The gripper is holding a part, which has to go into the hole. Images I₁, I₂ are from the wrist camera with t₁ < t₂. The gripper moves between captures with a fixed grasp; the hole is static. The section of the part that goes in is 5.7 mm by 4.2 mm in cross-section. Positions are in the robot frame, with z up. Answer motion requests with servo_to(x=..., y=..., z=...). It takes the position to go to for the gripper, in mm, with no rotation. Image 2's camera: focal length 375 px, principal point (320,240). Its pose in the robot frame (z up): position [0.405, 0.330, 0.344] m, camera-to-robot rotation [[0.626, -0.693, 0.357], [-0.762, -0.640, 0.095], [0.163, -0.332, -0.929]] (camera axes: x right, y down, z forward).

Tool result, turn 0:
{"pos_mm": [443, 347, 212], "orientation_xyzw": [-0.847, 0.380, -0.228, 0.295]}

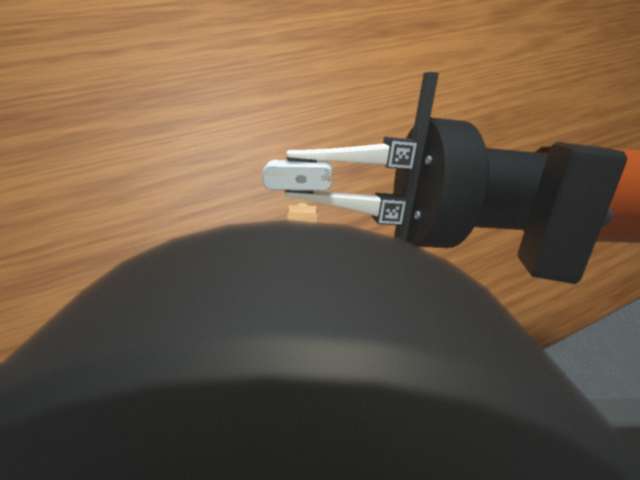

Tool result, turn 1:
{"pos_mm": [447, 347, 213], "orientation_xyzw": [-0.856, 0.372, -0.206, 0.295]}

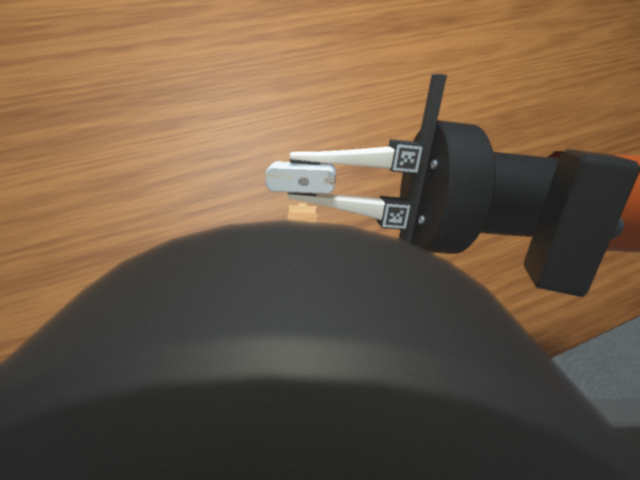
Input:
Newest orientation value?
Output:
[-0.856, 0.372, -0.206, 0.295]
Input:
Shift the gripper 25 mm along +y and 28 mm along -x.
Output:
servo_to(x=419, y=372, z=213)
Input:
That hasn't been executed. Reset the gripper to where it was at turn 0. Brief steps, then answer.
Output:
Now at [447, 347, 213]
Move by [-4, 0, -1]
x: 447 - 4 = 443
y: 347 + 0 = 347
z: 213 - 1 = 212
Answer: servo_to(x=443, y=347, z=212)
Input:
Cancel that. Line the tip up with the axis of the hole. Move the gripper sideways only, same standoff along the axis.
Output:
servo_to(x=448, y=353, z=216)
